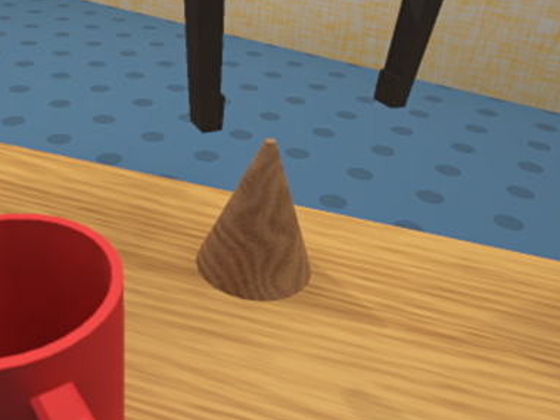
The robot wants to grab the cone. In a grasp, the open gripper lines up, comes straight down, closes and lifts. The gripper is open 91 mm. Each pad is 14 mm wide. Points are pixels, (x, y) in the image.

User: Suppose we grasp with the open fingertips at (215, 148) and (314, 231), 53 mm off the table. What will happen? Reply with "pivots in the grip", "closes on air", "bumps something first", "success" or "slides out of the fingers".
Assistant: success
